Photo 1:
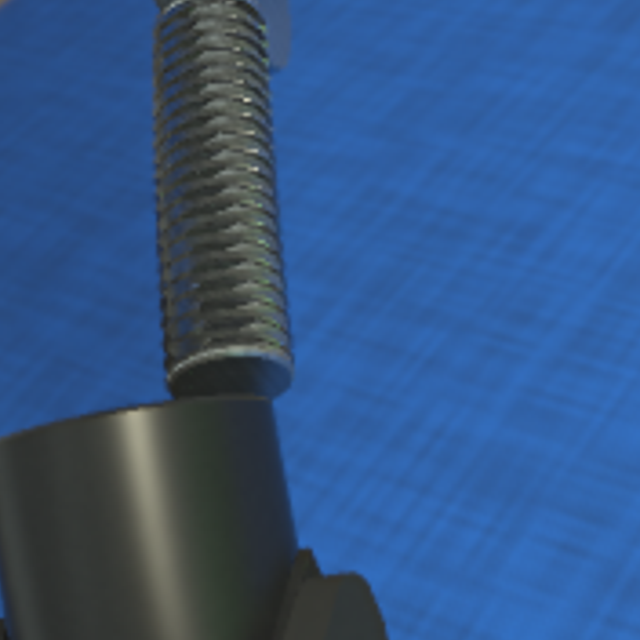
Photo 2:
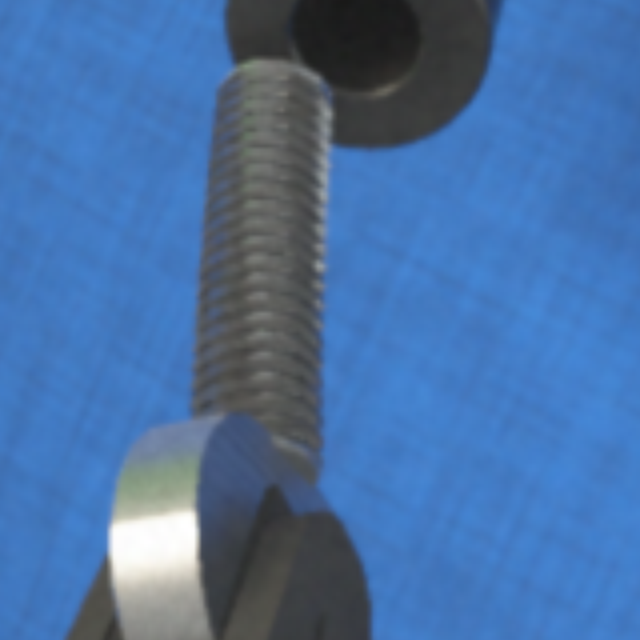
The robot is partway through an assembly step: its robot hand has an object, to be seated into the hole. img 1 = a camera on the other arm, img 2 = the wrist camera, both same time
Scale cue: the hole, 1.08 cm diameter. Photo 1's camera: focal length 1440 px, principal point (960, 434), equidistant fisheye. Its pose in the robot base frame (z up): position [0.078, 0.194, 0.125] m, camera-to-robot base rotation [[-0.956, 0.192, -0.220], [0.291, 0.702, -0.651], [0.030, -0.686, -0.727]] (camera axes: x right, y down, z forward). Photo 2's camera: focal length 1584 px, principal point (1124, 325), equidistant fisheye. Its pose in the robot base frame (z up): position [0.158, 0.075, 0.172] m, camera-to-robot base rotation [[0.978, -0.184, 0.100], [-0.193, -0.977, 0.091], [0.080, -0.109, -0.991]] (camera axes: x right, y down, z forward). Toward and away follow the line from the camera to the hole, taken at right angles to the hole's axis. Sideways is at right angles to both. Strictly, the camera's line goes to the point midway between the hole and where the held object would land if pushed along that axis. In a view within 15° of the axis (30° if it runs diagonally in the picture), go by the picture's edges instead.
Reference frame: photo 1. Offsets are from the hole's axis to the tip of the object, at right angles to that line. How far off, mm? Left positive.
-8 mm
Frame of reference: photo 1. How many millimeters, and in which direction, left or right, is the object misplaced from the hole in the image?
8 mm, right
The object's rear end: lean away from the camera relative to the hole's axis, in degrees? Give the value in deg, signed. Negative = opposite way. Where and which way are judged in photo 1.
18
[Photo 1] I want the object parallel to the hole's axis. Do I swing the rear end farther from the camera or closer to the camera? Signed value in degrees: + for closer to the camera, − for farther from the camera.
18
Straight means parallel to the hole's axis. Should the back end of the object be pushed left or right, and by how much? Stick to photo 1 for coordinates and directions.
Left, 4°
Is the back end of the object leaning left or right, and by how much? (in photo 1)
Right, 4°
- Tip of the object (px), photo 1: (231, 385)
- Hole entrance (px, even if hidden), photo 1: (124, 426)
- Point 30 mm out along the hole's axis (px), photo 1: (82, 26)
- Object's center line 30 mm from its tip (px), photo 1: (210, 53)
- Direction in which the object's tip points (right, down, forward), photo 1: [0.29, 0.91, -0.30]
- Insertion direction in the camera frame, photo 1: [0.20, 0.98, 0.00]
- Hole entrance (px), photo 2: (355, 37)
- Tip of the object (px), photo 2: (274, 97)
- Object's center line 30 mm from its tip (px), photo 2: (255, 432)
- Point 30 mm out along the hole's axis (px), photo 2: (271, 281)
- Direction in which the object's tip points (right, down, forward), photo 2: [-0.24, -0.85, 0.47]
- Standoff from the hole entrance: 2 mm
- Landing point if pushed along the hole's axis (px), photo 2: (279, 86)
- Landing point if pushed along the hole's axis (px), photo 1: (234, 407)
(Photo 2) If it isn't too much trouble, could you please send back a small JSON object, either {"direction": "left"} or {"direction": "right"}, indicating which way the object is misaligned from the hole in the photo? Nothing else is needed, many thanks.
{"direction": "left"}
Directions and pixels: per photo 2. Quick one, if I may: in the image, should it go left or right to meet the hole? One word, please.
right
